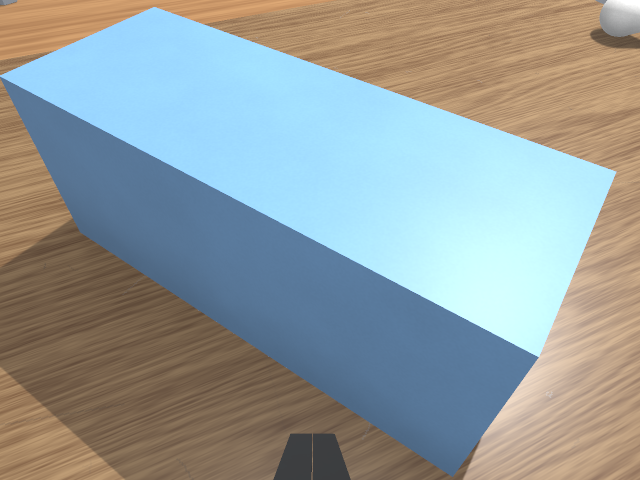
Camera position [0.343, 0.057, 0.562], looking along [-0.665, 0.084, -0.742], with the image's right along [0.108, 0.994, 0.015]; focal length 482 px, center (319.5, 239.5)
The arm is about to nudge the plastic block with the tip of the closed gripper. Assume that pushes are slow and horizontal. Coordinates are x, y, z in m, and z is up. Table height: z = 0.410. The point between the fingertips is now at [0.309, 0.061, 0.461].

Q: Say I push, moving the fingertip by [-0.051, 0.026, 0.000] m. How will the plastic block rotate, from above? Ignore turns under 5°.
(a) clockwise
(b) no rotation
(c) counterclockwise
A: c

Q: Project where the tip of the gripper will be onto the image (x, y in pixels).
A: [387, 249]

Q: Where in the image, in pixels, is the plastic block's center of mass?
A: [282, 209]

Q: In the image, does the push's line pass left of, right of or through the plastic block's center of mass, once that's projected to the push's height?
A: Right of it
